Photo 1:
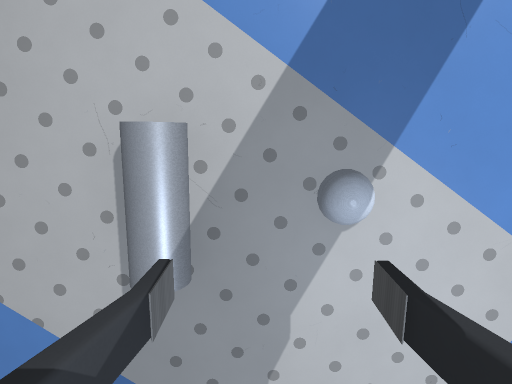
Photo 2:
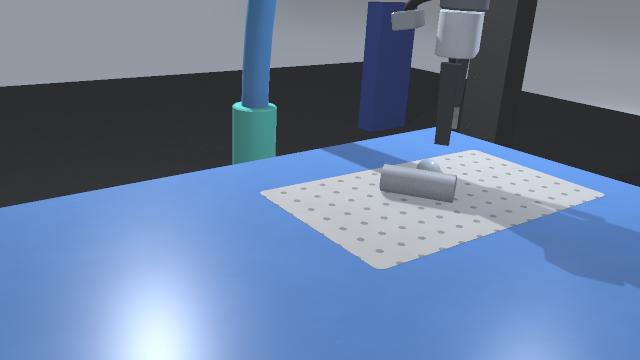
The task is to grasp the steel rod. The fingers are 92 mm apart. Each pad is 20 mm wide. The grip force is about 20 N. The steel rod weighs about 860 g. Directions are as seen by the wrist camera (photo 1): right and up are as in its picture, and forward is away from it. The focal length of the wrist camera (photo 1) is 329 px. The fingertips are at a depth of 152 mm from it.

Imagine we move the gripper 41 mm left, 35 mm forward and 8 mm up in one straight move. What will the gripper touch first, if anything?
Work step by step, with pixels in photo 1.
Path of the gripper's tip: (273, 279) to (198, 249)
Height above the table: 73 mm to 37 mm
Nothing is in the way.
Answer: Nothing

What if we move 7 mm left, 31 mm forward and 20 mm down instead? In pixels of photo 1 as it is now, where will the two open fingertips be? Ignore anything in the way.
(175, 300) and (340, 301)

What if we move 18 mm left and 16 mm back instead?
(120, 289) and (343, 290)

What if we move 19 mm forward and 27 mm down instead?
(183, 320) and (359, 321)

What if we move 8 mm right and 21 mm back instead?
(180, 293) and (412, 294)

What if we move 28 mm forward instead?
(186, 265) and (354, 266)

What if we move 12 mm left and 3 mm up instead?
(148, 272) and (347, 274)

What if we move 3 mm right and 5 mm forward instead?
(181, 276) and (374, 277)
